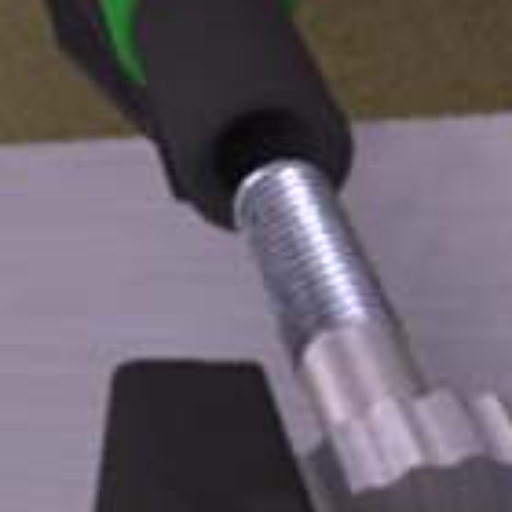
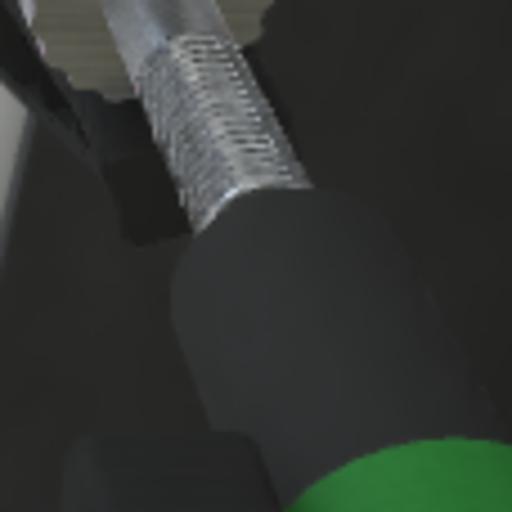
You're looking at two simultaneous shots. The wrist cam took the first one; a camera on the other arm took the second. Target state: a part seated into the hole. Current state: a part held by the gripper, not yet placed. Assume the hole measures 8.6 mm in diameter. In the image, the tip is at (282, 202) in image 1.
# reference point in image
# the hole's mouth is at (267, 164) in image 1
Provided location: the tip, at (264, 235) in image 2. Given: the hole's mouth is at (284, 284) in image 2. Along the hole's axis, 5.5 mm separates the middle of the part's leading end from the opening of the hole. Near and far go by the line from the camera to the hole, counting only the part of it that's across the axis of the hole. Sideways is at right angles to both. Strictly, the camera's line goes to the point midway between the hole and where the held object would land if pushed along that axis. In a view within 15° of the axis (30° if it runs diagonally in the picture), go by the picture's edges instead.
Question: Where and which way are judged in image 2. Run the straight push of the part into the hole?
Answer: Yes. It's lined up and straight, so push it straight in.

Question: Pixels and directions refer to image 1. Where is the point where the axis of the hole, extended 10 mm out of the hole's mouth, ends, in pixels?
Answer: (297, 232)

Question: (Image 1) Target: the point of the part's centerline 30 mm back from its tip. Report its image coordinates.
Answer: (394, 454)

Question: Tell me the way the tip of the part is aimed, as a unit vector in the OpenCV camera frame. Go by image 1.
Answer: [-0.03, -0.56, 0.83]

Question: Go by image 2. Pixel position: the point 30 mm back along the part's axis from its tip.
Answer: (166, 25)

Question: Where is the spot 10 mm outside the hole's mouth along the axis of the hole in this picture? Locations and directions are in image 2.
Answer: (245, 199)

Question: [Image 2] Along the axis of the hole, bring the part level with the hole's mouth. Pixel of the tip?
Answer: (286, 283)

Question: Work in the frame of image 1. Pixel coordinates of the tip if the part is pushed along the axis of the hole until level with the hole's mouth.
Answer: (267, 166)

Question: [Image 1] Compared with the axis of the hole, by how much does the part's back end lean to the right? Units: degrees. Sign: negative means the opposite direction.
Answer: 0
